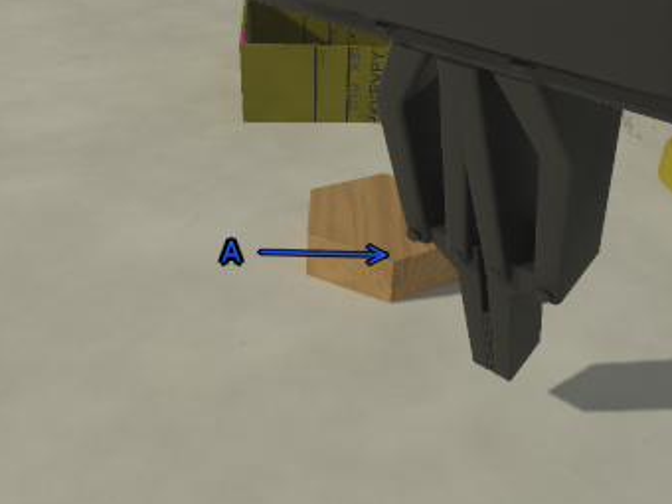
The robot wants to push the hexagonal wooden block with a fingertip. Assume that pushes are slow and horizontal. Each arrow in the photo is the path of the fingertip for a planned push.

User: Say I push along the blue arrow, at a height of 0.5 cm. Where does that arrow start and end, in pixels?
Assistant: From (260, 252) to (384, 255)

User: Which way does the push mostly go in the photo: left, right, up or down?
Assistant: right

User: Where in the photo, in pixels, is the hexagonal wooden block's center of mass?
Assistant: (386, 232)

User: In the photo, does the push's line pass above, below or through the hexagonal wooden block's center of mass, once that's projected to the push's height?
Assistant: Below it

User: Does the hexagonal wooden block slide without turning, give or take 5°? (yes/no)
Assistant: no
